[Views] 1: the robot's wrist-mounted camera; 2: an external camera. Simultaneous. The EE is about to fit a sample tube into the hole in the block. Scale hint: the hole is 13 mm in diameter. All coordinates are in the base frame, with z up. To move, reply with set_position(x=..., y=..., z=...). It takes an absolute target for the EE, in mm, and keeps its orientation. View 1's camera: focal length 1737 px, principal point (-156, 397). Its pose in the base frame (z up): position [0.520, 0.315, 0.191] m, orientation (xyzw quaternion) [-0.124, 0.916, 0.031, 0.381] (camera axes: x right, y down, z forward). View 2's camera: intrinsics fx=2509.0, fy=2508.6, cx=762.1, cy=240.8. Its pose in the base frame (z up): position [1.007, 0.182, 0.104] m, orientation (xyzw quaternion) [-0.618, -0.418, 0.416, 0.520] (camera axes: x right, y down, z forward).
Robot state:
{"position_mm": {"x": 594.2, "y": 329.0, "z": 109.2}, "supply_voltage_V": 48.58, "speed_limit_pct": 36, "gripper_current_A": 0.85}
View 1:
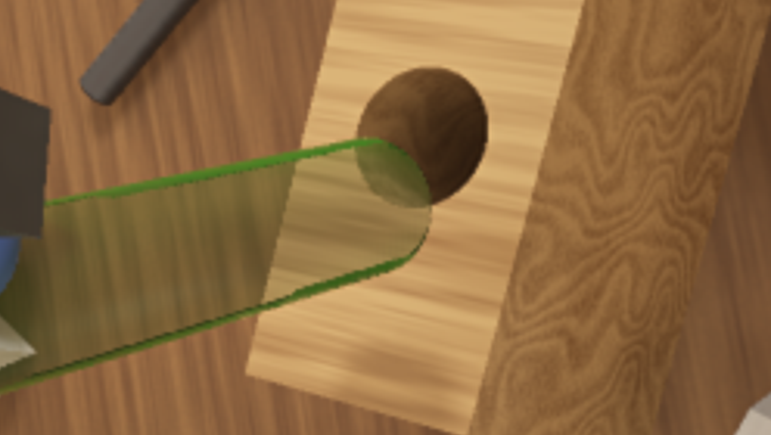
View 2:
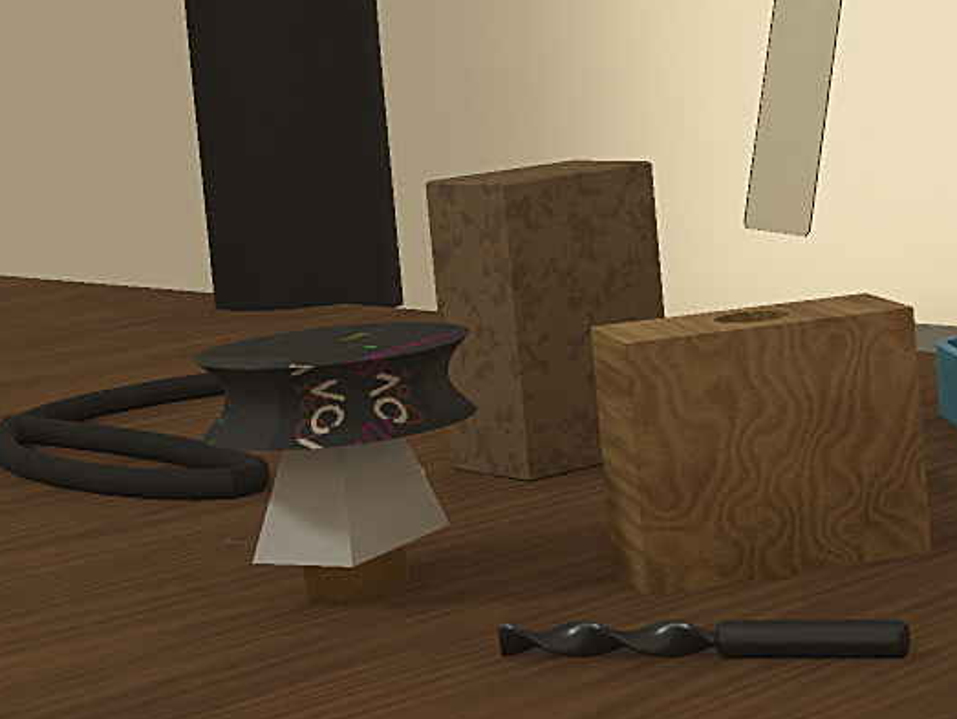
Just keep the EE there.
set_position(x=594.2, y=329.0, z=109.2)
